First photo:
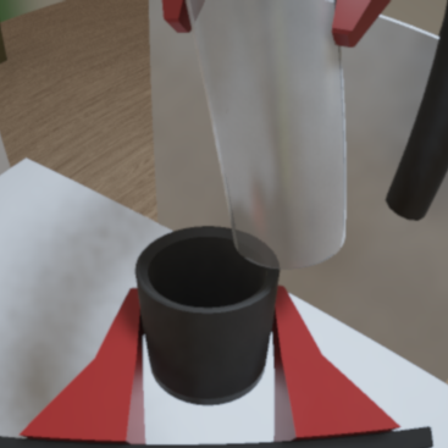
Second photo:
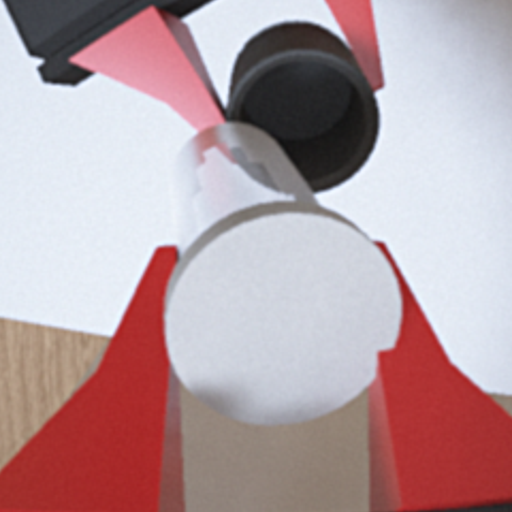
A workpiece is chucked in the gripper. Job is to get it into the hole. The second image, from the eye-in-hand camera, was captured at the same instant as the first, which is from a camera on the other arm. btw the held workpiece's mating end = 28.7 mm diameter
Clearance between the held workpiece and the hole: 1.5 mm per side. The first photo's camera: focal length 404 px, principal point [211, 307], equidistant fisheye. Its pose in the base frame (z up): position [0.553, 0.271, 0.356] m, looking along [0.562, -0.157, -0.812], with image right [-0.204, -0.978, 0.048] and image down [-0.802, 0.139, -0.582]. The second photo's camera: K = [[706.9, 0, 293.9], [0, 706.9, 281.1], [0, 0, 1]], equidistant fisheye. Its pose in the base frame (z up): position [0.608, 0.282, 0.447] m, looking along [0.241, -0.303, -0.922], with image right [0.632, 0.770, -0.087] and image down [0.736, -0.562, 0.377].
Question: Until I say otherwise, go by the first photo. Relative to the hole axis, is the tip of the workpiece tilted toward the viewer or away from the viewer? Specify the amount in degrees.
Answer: away, 3 deg
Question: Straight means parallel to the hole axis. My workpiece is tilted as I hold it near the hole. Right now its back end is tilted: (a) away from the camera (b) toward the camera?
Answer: b
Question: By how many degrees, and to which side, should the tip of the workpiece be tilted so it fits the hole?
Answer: 10° to the left
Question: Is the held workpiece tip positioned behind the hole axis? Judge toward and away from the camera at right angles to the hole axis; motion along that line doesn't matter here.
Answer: yes
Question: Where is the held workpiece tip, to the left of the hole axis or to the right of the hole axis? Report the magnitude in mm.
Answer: right, 20.7 mm
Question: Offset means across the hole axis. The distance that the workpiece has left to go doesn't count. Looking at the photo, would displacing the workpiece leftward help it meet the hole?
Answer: Yes
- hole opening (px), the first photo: [207, 262]
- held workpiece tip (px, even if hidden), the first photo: [289, 236]
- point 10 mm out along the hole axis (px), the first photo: [207, 229]
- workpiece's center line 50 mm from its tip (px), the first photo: [267, 36]
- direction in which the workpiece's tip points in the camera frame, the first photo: [0.18, 0.70, 0.69]
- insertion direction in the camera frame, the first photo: [0.00, 0.74, 0.67]
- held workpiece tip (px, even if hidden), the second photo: [229, 180]
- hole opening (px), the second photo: [303, 125]
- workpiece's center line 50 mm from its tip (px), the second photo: [261, 262]
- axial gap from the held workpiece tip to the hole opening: 7.4 mm
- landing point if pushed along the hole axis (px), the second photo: [230, 168]
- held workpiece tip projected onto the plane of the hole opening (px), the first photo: [286, 259]
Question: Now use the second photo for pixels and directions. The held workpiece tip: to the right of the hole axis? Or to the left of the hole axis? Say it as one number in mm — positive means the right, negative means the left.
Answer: -18.3
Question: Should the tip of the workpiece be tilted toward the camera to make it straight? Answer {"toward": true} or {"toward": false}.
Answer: {"toward": true}
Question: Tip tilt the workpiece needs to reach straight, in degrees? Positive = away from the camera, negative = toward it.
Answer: -7°
